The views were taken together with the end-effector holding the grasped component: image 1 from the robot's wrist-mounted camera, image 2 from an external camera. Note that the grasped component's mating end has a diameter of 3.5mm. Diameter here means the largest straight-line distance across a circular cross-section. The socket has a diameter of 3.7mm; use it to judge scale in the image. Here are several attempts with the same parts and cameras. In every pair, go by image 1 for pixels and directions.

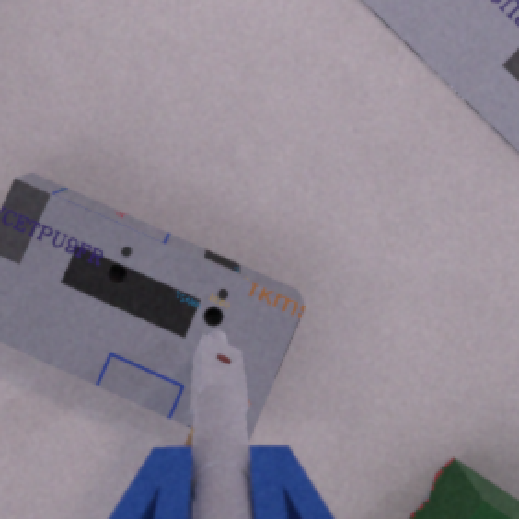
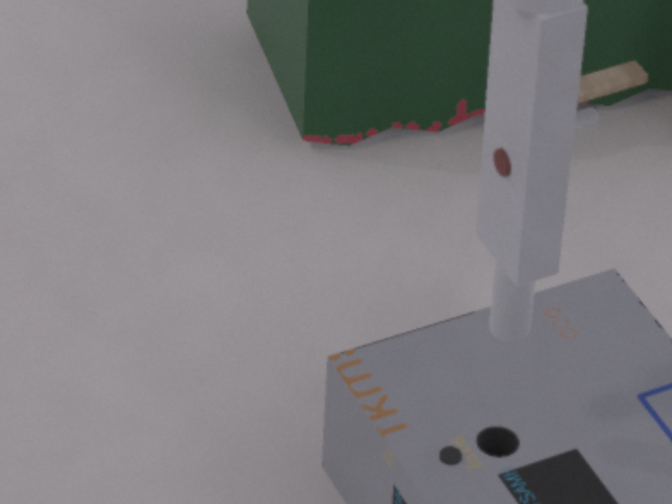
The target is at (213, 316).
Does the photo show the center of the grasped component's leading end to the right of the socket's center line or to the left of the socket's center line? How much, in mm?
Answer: right, 0.9 mm
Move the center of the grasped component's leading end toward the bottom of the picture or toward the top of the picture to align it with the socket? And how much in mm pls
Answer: up, 1.0 mm
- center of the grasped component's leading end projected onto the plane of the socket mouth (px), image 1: (217, 321)
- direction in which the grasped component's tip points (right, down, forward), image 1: [-0.01, 0.09, 1.00]

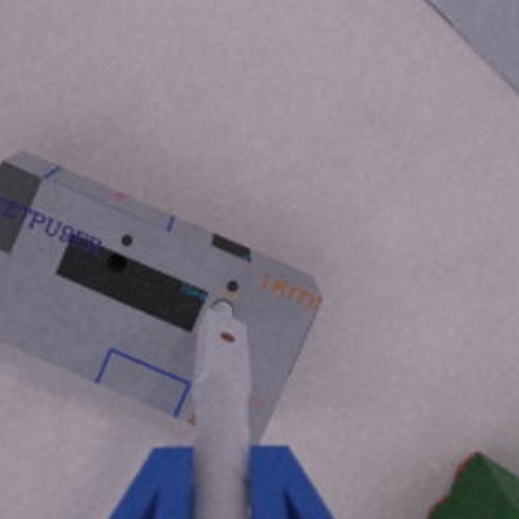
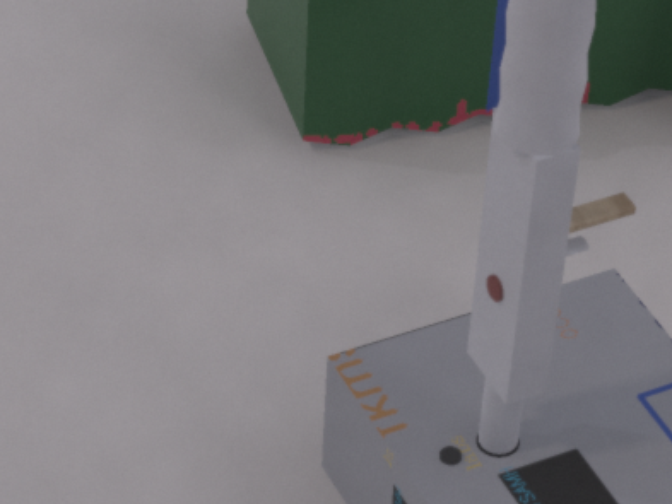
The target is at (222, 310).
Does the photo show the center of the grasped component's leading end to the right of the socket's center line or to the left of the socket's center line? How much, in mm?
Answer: 0.0 mm
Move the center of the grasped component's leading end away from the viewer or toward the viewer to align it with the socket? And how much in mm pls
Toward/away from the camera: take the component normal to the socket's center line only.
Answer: 0.0 mm
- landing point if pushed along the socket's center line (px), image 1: (222, 310)
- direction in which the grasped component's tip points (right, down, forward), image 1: [0.00, -0.01, 1.00]

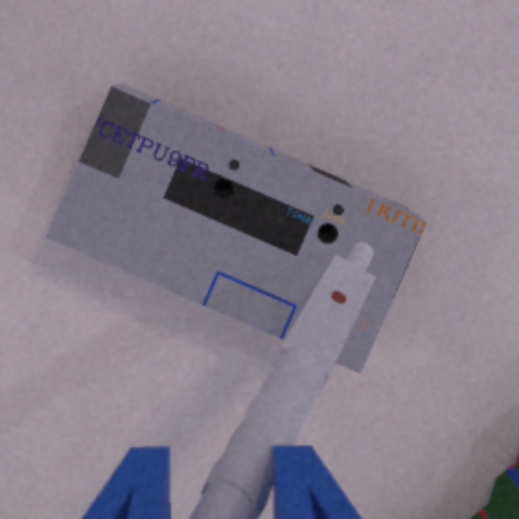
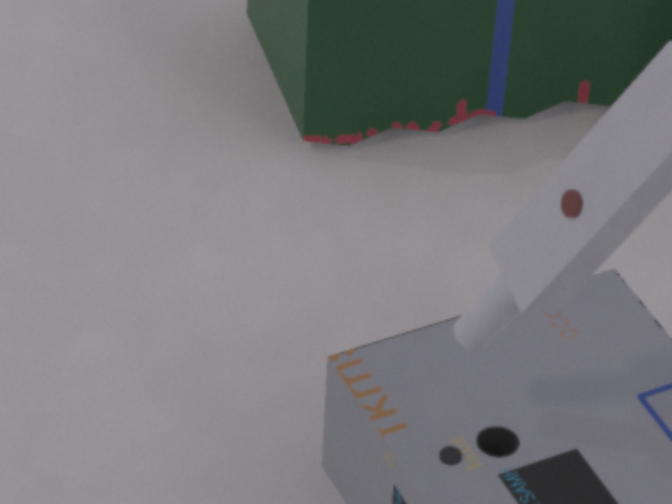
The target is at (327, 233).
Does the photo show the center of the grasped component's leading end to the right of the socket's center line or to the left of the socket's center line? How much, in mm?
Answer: right, 4.9 mm
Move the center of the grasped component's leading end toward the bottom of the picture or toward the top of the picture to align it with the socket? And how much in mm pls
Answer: up, 1.0 mm
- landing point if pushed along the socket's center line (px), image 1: (354, 239)
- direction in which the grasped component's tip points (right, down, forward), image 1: [0.40, -0.23, 0.89]

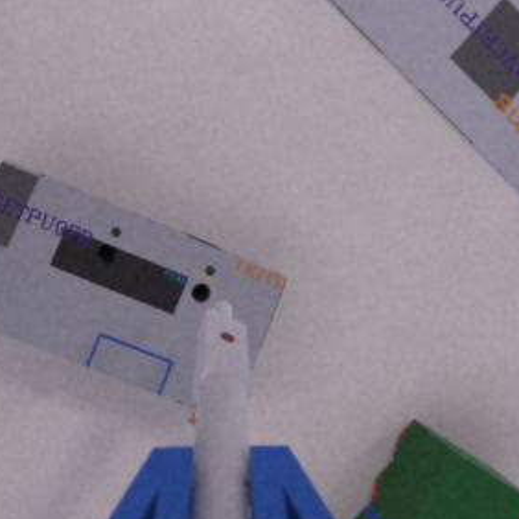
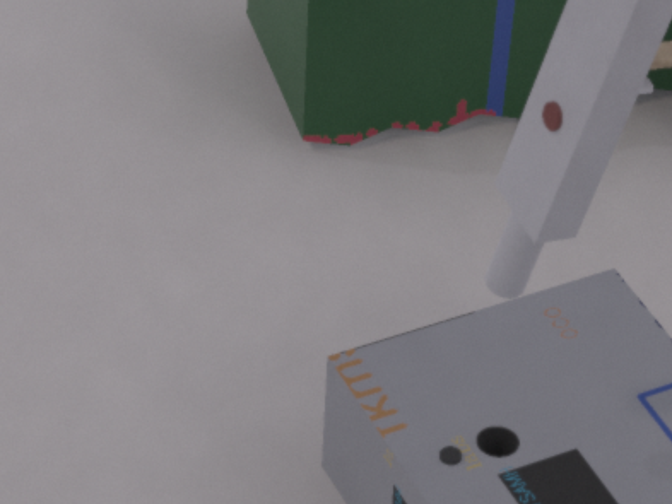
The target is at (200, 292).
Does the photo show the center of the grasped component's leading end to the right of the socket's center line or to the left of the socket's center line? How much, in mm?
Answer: right, 1.3 mm
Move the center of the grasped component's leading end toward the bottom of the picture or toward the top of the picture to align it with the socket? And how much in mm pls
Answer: down, 0.1 mm
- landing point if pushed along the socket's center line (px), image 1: (207, 292)
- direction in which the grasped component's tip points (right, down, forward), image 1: [0.00, -0.01, 1.00]

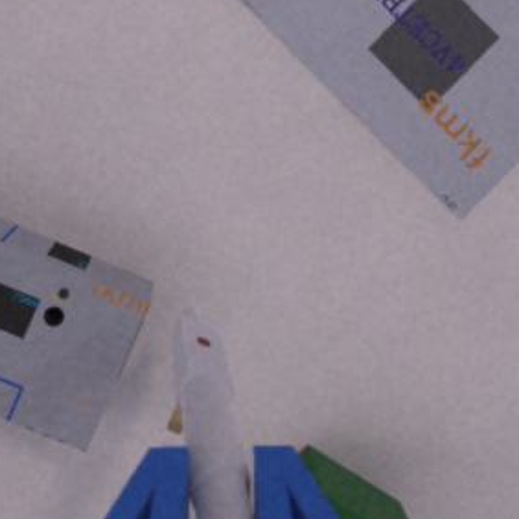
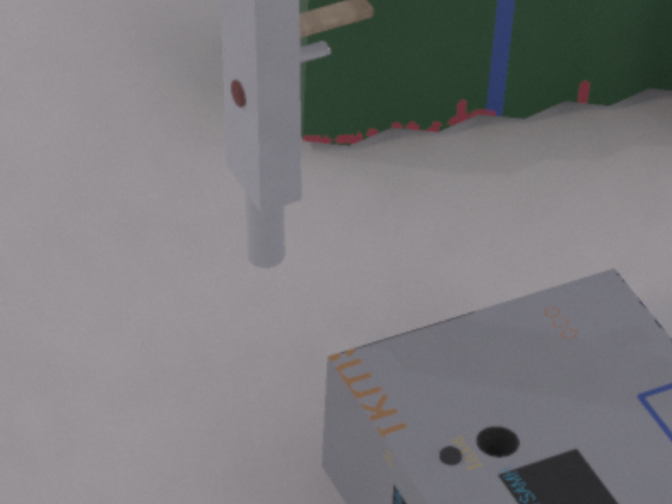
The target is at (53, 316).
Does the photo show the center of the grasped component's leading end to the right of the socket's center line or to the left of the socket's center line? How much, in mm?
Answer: right, 24.8 mm
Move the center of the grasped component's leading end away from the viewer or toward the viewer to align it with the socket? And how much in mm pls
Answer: away, 7.7 mm
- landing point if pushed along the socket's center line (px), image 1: (191, 303)
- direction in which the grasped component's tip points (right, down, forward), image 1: [-0.09, 0.01, 1.00]
